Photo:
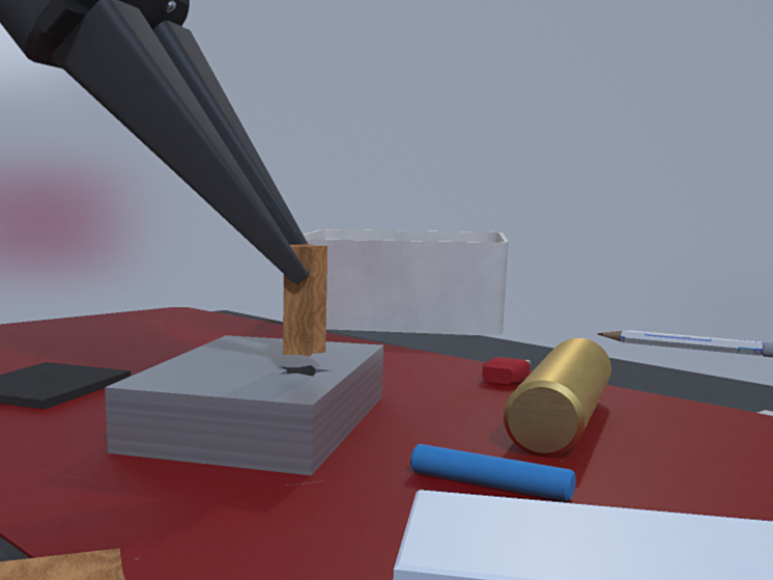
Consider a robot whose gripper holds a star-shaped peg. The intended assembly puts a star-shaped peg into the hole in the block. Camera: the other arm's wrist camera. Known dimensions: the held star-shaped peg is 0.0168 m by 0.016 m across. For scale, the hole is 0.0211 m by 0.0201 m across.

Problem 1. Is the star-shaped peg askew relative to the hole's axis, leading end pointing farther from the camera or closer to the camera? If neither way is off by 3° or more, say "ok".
ok
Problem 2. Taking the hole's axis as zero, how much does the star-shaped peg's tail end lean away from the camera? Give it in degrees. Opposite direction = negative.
0
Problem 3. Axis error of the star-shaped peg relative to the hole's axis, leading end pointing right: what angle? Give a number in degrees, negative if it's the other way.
0
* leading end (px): (302, 352)
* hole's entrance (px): (303, 370)
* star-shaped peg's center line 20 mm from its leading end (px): (302, 299)
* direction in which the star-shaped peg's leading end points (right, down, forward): [-0.01, 0.98, 0.21]
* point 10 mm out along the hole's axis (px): (303, 344)
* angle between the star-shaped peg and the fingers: 41°
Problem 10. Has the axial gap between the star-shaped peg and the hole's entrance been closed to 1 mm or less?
no
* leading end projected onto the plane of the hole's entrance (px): (301, 370)
